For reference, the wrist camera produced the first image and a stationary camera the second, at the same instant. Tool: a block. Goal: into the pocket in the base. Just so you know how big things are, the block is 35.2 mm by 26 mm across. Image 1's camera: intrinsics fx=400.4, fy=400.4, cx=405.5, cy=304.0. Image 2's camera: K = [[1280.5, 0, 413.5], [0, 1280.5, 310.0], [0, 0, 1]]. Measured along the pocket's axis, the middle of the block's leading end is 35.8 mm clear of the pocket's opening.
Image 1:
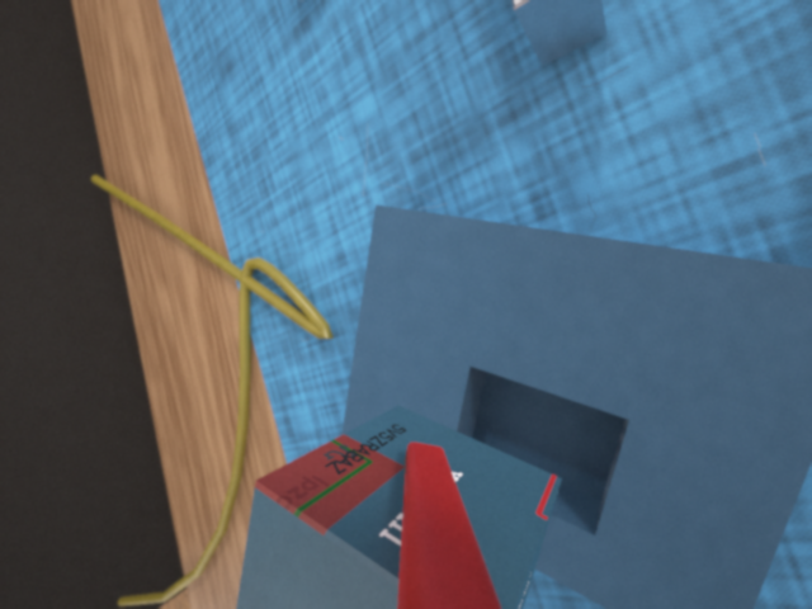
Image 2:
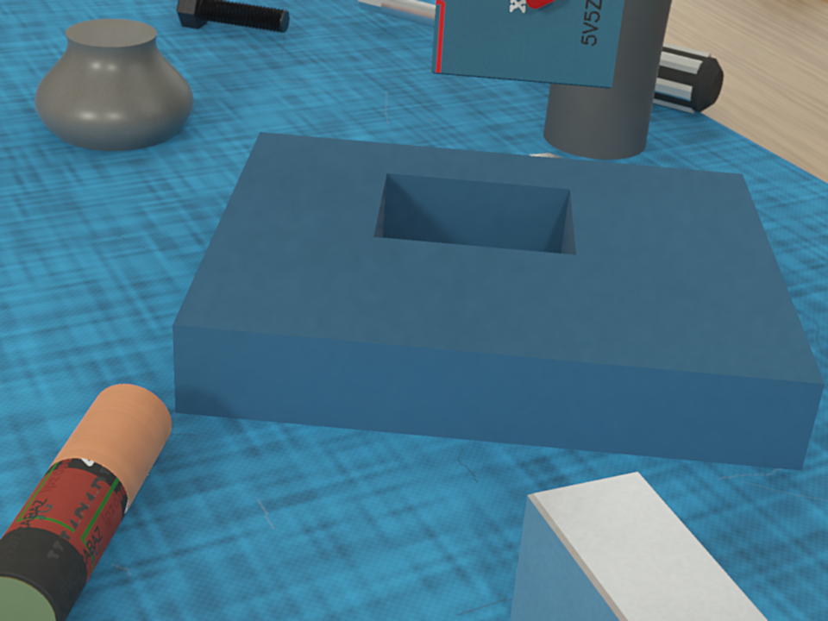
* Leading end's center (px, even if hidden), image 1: [458, 494]
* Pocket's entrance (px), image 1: [528, 445]
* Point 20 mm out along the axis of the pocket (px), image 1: [507, 478]
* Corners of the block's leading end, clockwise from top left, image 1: [401, 407], [558, 478], [524, 594], [380, 506]
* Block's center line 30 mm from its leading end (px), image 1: [378, 591]
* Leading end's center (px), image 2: [522, 58]
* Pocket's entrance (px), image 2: [476, 211]
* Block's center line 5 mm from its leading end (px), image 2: [524, 34]
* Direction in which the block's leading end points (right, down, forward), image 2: [-0.05, 0.85, 0.53]
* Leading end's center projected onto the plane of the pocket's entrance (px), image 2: [504, 216]
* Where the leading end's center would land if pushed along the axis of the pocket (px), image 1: [508, 432]

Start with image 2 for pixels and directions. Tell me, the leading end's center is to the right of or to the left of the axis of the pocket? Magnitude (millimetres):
Right, 6.1 mm

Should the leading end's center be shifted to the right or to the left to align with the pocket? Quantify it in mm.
Left, 6.1 mm

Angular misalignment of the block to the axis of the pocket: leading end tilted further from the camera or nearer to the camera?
Further

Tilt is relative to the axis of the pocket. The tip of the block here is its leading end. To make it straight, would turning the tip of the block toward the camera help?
Yes

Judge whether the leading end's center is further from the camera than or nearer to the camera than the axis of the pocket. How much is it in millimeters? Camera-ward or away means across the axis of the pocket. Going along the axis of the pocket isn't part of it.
Nearer, 1.0 mm

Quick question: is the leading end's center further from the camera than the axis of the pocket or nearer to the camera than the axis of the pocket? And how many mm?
Nearer, 1.0 mm
